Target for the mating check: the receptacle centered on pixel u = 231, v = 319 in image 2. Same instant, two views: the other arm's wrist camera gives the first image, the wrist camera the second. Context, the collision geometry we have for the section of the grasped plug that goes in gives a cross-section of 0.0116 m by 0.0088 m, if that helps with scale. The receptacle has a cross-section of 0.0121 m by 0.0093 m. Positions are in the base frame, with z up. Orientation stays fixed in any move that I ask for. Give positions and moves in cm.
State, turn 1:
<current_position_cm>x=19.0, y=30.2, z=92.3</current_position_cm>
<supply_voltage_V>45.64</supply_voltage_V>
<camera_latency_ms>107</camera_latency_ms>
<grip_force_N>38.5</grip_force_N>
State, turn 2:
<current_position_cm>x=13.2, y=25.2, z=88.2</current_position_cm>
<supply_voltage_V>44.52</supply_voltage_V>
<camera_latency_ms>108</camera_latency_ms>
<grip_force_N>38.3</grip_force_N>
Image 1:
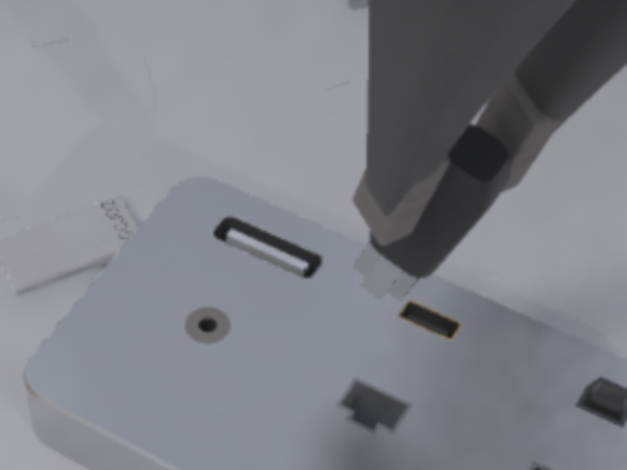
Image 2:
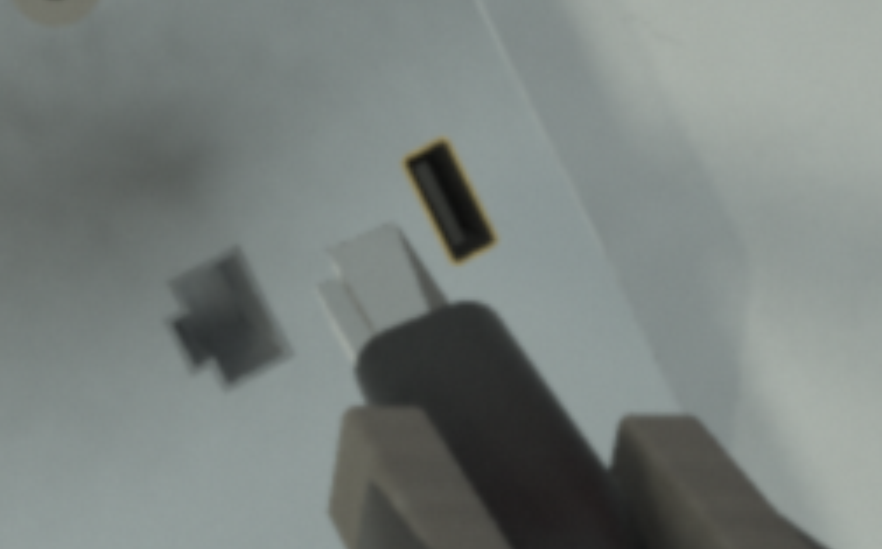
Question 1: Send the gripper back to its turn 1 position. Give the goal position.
x=19.0, y=30.2, z=92.3
